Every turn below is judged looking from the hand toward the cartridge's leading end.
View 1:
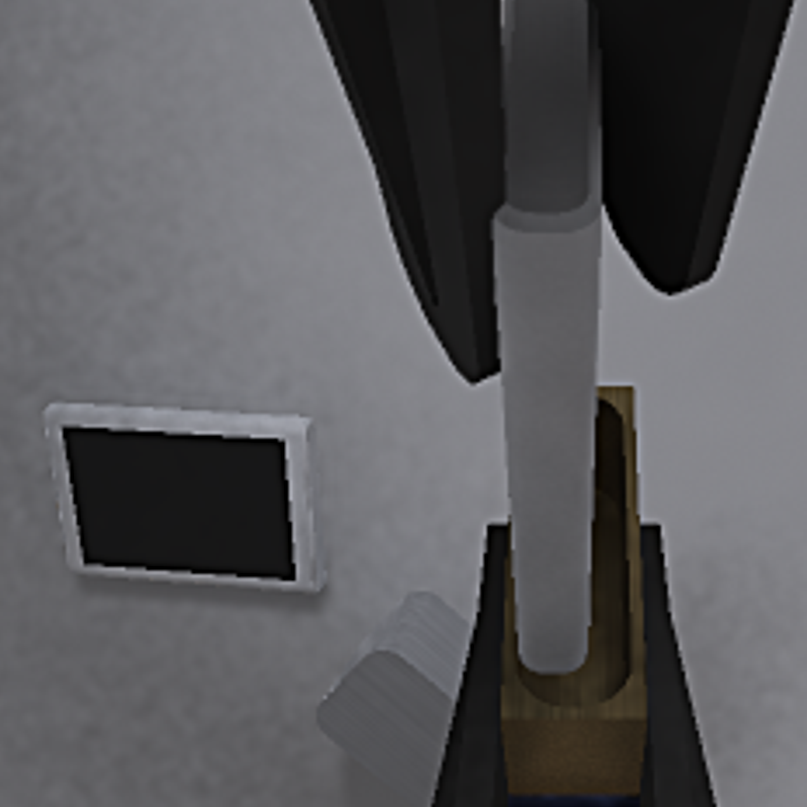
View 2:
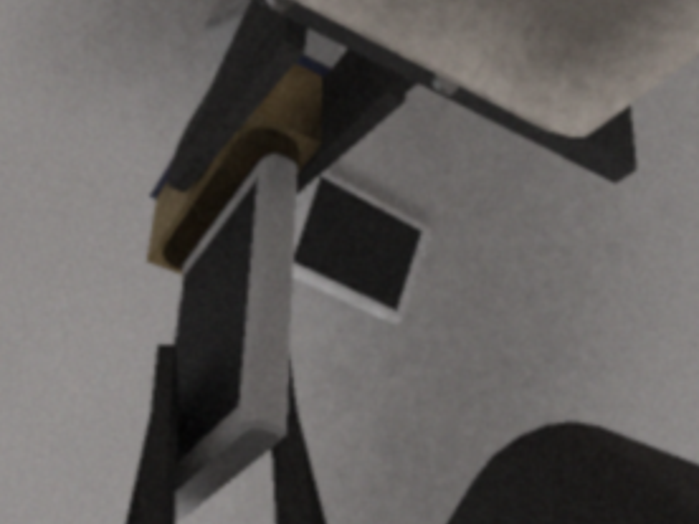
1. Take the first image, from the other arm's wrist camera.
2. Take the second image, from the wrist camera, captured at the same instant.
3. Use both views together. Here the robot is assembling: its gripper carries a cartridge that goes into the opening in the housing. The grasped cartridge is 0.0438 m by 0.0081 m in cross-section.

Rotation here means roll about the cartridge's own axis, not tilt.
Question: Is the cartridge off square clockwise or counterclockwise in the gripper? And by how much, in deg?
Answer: 28 degrees clockwise
